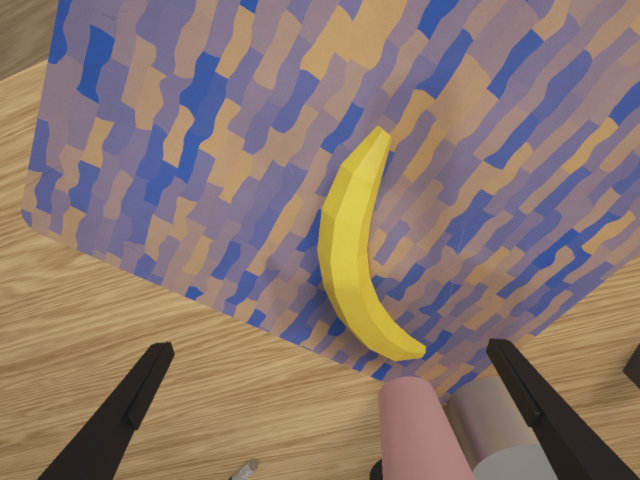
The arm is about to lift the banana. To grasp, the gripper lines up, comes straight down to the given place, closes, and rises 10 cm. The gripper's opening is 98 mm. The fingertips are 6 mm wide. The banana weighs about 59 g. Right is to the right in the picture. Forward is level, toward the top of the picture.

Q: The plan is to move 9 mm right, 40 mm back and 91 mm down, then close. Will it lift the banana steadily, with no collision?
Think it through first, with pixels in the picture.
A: Open fingertips: [260, 280] and [420, 278]
Their height above the table: 4 mm
Way in: clear.
The fingers overlap it by 20 mm from their tips.
Width at the pads: 30 mm
Once gripped, the pads press on it about 10° from head-on.
Weight: about 59 g
Center of mass: [361, 277], 13 mm horizontally from the middle of where it's gripped
The pads can hold that.
Answer: Yes.

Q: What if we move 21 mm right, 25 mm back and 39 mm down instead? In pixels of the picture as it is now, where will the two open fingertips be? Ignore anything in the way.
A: [264, 322] and [482, 319]

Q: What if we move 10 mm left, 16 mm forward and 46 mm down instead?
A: [183, 235] and [421, 231]
